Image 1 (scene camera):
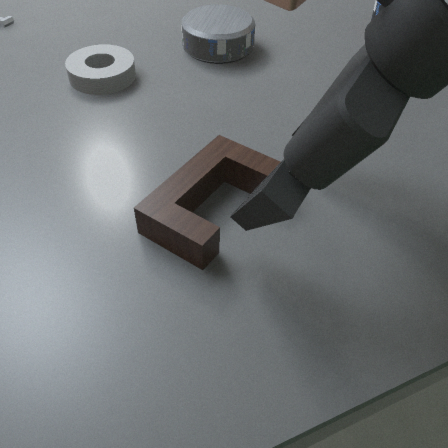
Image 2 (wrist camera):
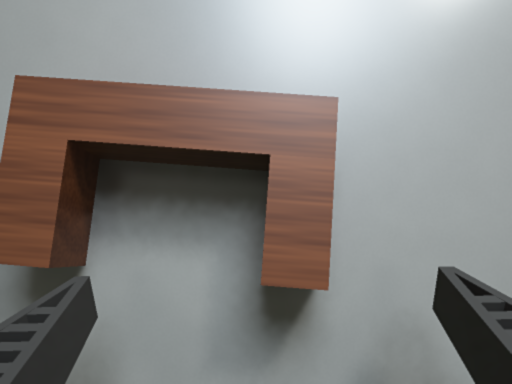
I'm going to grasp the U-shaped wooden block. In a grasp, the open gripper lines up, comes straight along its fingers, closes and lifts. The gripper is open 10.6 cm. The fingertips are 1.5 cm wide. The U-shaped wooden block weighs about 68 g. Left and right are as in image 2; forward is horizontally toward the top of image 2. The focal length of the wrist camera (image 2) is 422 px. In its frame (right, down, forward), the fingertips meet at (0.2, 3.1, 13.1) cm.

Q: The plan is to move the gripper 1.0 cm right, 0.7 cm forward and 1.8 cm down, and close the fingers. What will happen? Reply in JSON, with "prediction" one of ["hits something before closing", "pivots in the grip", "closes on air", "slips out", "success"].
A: {"prediction": "success"}

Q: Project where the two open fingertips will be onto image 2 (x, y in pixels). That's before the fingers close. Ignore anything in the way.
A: (143, 270) and (442, 262)

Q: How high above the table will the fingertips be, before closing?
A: 0.9 cm
